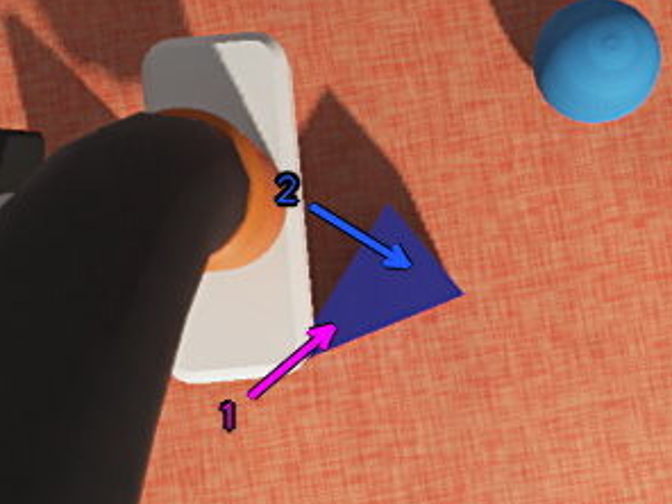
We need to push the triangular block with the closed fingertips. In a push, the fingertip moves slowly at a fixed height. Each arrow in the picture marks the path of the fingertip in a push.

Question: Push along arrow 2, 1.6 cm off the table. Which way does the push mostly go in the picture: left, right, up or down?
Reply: right

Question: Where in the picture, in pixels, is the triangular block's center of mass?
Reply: [380, 286]

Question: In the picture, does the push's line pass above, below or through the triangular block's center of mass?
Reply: Above it

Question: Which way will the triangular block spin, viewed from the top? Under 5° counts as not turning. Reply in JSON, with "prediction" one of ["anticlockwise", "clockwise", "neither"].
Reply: {"prediction": "clockwise"}
